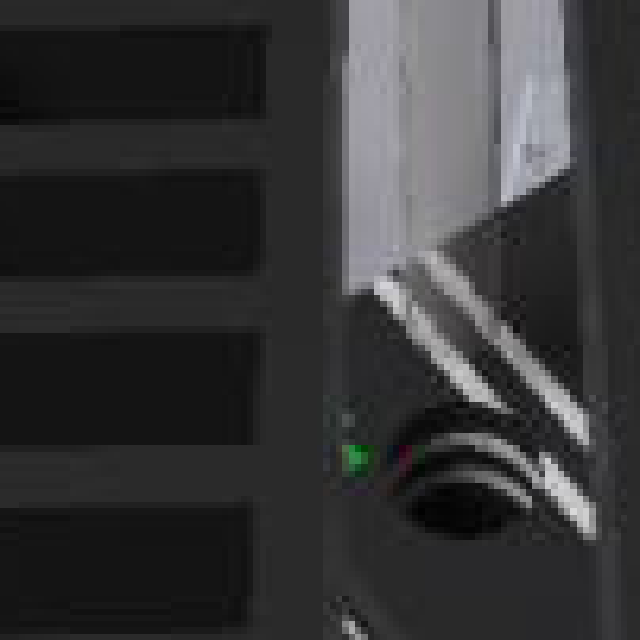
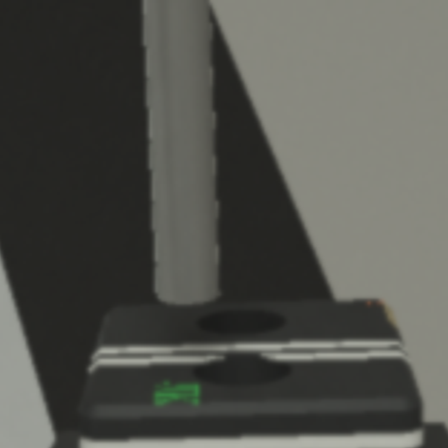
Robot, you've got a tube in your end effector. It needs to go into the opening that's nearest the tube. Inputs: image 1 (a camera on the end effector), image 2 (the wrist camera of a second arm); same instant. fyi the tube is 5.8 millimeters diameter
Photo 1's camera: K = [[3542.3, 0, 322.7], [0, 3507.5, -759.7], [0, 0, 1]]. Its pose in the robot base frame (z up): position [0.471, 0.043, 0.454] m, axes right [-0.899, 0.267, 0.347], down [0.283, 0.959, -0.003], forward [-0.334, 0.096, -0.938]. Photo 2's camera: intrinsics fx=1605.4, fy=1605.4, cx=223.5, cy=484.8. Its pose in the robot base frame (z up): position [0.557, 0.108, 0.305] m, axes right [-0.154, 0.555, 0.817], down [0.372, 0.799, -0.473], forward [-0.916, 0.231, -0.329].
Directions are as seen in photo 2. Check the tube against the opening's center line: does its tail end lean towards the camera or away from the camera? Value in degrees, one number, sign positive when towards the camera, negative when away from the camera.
0
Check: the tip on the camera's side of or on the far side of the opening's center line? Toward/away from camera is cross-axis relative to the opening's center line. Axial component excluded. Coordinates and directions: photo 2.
Far side
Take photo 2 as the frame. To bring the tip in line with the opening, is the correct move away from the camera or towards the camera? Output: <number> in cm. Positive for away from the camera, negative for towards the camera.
-0.30
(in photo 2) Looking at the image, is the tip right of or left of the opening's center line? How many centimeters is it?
Left, 0.48 cm
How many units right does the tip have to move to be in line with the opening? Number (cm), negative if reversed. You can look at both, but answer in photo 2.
0.48
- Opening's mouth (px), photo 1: (463, 468)
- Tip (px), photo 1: (452, 319)
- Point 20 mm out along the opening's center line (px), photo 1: (457, 251)
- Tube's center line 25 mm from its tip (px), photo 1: (447, 32)
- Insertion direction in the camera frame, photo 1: [0.04, 0.81, 0.58]
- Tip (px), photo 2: (188, 295)
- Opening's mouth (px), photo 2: (241, 370)
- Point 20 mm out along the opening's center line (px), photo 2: (236, 155)
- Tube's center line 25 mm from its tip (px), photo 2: (177, 19)
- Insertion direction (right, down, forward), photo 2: [0.03, 0.93, 0.37]
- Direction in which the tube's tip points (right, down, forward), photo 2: [0.03, 0.93, 0.37]
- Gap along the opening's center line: 0.65 cm
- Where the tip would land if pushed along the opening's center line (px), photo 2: (190, 362)
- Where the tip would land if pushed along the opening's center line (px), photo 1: (454, 387)
